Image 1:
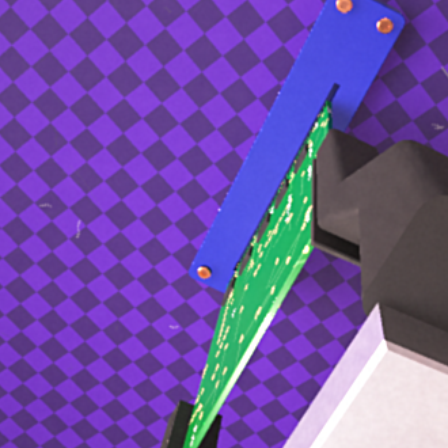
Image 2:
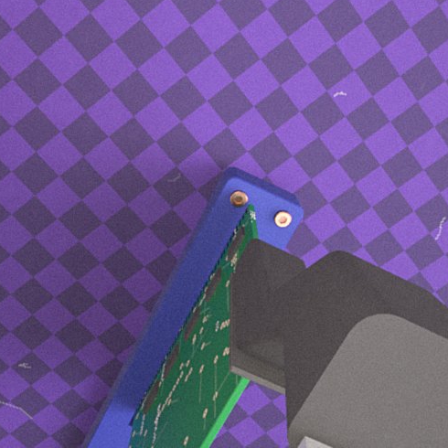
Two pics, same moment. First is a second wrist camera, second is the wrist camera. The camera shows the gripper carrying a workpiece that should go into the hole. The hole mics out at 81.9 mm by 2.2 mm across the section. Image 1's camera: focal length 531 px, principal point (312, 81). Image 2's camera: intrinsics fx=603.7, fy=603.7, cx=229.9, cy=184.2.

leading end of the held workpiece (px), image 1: (276, 198)
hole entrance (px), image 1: (283, 183)
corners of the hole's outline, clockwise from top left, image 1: (332, 85), (338, 88), (239, 270), (234, 267)
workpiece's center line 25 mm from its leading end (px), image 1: (269, 238)
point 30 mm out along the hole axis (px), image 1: (271, 229)
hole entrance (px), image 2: (183, 329)
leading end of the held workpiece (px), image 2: (191, 314)
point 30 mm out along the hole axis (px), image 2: (182, 392)
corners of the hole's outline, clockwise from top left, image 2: (238, 222), (244, 225), (135, 424), (129, 422)
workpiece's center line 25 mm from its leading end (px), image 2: (186, 362)
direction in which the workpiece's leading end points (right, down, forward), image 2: [-0.01, -0.32, 0.95]
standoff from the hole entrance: 0.6 mm
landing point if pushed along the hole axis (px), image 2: (191, 313)
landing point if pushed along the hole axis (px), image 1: (276, 197)
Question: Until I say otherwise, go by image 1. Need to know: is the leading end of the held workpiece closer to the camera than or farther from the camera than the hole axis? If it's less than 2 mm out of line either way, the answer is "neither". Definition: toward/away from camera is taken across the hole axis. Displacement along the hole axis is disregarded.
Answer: farther
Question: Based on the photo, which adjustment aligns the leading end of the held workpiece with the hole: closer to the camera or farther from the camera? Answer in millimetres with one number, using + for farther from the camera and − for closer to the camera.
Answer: -6.1
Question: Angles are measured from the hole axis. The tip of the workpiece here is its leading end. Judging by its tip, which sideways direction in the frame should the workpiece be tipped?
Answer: Right
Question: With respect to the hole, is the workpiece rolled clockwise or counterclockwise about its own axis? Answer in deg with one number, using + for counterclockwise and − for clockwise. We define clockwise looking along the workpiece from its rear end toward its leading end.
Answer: 0
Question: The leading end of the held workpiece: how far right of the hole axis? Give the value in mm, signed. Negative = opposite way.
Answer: -0.9
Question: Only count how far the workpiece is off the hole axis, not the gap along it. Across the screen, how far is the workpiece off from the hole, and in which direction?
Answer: 0.9 mm to the left
